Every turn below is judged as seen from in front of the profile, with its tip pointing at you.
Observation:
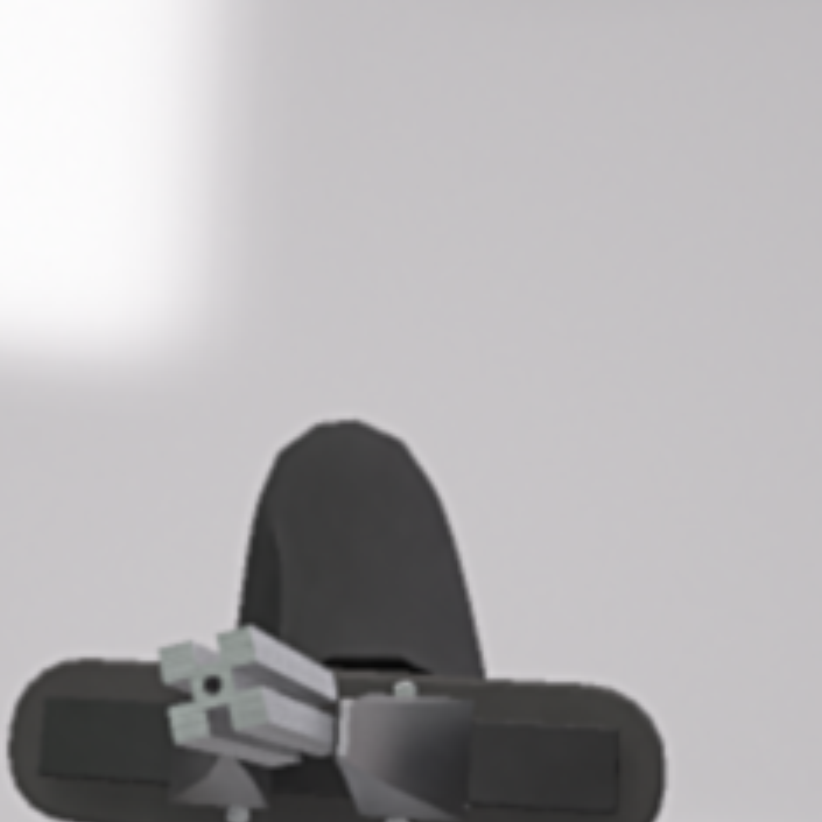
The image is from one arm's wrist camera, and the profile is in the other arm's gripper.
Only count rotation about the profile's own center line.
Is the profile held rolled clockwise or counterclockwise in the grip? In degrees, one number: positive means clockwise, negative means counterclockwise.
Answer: -16
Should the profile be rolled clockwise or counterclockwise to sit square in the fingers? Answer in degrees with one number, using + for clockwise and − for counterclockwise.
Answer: 16
